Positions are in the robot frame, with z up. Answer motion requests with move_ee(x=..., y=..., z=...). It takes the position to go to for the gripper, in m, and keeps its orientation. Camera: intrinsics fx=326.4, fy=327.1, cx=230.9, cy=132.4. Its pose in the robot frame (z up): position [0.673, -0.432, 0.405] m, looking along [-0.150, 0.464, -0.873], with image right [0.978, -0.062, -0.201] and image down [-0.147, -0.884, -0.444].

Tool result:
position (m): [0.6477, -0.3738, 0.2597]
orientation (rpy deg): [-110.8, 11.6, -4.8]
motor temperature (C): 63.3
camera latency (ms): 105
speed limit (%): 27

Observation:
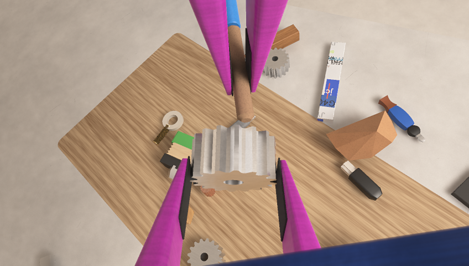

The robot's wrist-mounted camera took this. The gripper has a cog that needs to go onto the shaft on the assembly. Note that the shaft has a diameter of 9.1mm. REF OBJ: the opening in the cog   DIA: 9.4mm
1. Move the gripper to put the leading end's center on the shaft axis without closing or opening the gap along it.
move_ee(x=0.6549, y=-0.3733, z=0.2565)
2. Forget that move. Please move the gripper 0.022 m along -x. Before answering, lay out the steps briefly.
Now at [0.6477, -0.3738, 0.2597]
Move by [-0.0220, 0.0000, 0.0000]
x: 0.6477 - 0.0220 = 0.6257
y: -0.3738 + 0.0000 = -0.3738
z: 0.2597 + 0.0000 = 0.2597
Answer: move_ee(x=0.6257, y=-0.3738, z=0.2597)
